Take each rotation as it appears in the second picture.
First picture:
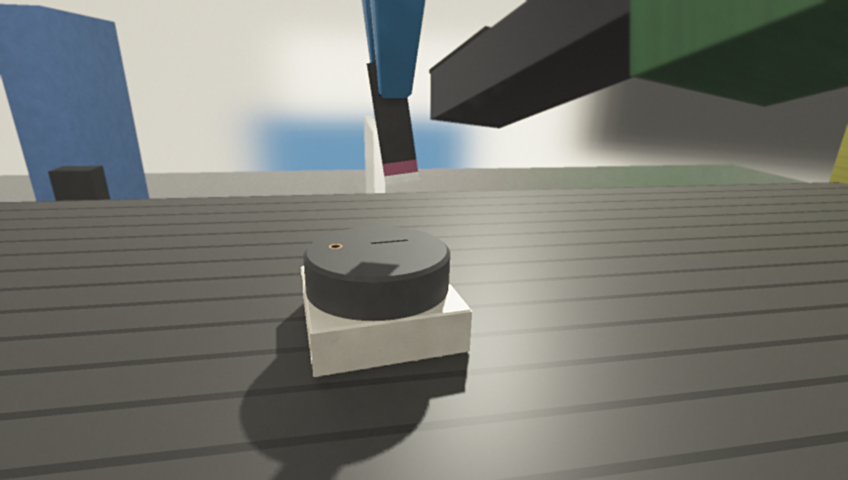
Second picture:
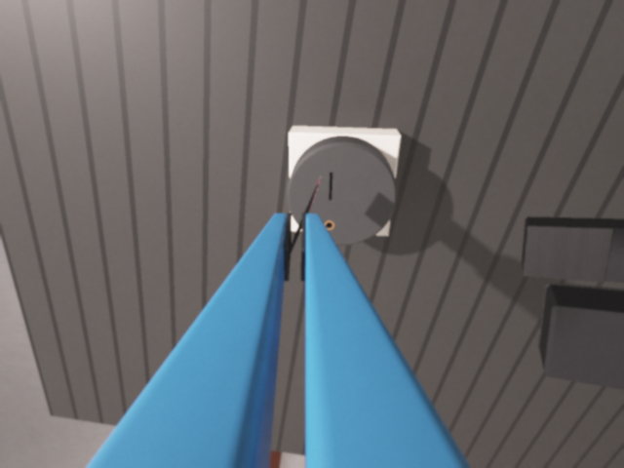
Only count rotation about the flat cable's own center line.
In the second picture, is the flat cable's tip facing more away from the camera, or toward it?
Away

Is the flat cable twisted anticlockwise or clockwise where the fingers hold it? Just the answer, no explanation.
Clockwise

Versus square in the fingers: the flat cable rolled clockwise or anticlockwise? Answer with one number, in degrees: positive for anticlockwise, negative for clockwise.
-14
